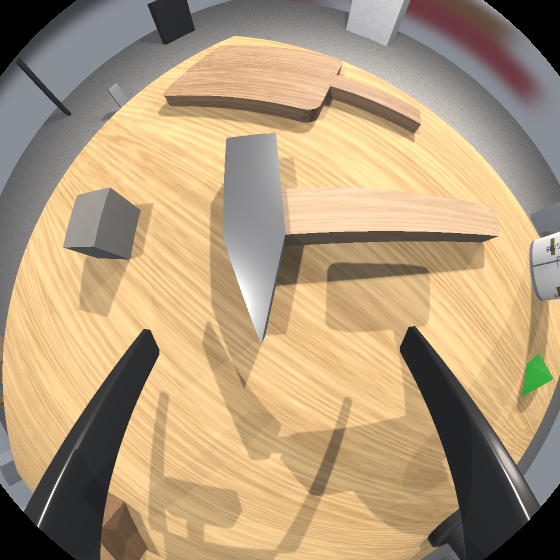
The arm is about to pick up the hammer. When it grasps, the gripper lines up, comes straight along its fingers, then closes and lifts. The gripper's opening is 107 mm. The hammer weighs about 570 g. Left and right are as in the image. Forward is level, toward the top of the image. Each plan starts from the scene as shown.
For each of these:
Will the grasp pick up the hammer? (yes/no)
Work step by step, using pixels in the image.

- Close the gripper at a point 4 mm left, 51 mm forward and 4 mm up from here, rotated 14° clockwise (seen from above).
Open fingertips: [157, 198] and [396, 247]
Their height above the table: 40 mm
Way in: clear.
Between the pads: nothing. They close 9 mm short of it.
Answer: no

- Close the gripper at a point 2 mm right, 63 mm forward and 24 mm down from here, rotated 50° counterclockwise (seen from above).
Open fingertips: [216, 293] and [336, 158]
Their height above the table: 11 mm
Way in: clear.
The fingers overlap it by 26 mm from their tips.
They meet a corner or a slope.
That's too steep for friction to hold.
Answer: no
